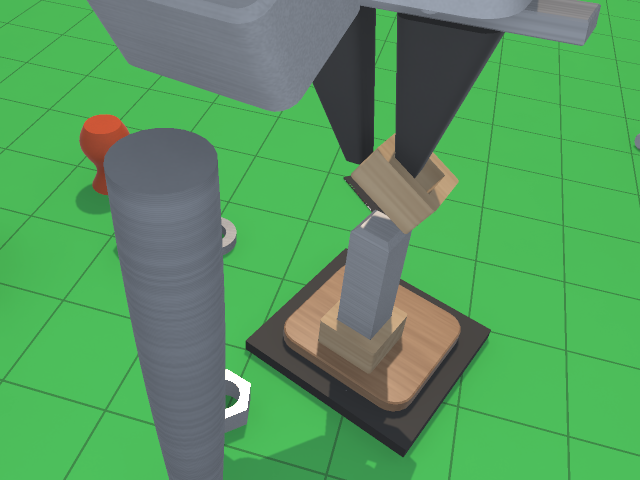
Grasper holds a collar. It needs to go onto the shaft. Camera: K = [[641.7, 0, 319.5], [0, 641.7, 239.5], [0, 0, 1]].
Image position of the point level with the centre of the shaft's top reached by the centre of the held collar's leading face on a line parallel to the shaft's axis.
[384, 227]
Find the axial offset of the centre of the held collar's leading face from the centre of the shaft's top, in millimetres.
16.2 mm
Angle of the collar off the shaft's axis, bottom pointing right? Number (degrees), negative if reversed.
-31
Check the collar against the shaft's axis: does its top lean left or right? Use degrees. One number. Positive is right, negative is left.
31
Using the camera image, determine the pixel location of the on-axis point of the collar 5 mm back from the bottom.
[402, 181]
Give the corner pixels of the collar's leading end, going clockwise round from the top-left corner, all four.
[348, 175], [380, 148], [431, 203], [405, 236]
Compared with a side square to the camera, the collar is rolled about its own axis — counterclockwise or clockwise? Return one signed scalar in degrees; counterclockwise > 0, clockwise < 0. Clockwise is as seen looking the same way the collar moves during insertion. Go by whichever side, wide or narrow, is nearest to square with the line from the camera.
2
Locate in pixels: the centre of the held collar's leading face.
[392, 190]
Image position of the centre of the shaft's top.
[382, 226]
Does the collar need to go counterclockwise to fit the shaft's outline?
No
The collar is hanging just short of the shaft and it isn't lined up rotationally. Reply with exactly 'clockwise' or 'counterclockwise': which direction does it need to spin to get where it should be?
clockwise
